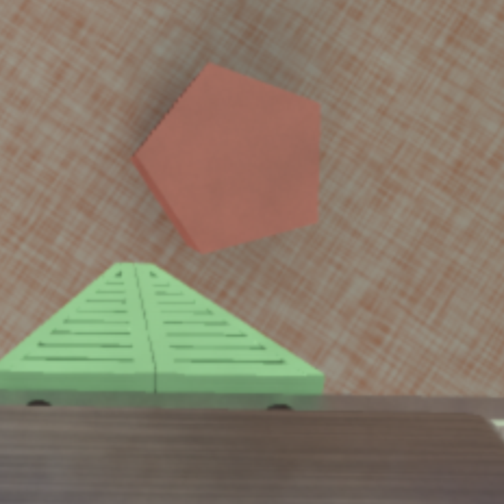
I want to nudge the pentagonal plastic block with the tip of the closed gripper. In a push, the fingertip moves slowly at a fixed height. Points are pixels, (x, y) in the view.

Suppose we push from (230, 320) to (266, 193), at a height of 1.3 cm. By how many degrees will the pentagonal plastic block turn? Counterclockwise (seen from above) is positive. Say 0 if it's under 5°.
16
